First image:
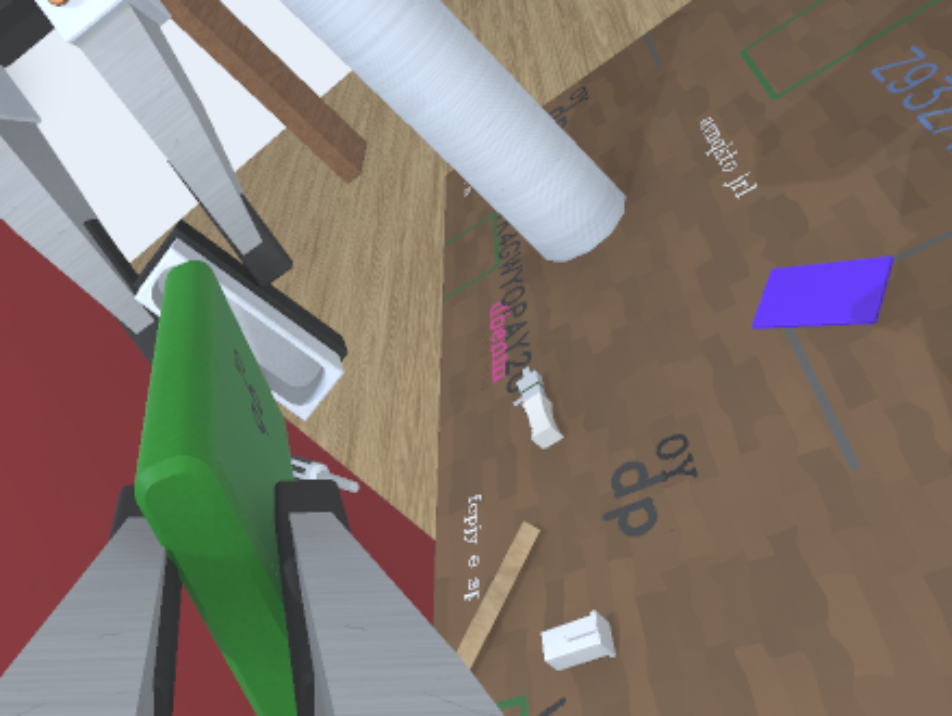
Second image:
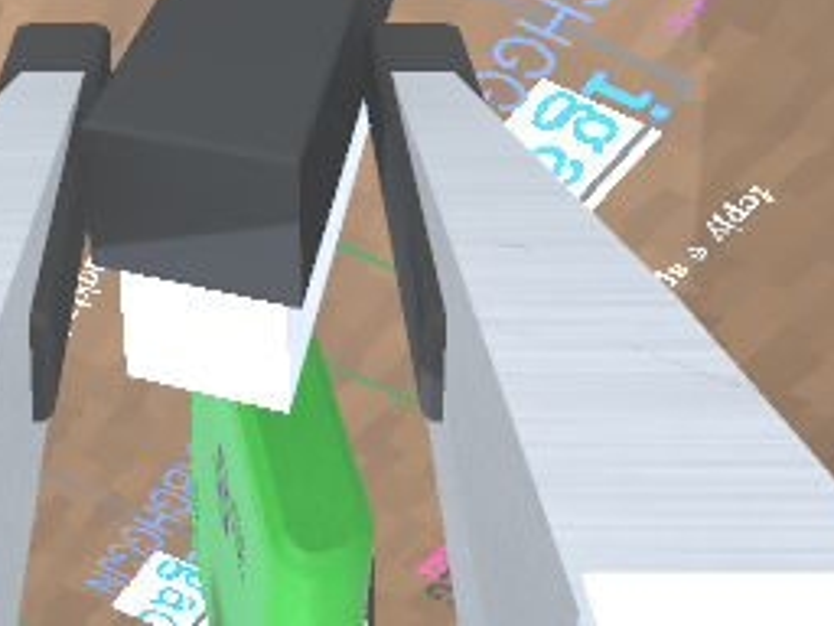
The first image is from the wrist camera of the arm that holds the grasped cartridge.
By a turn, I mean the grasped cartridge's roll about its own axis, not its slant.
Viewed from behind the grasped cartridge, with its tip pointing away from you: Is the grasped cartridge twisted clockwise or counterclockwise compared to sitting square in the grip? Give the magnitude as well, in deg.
Counterclockwise, 23°
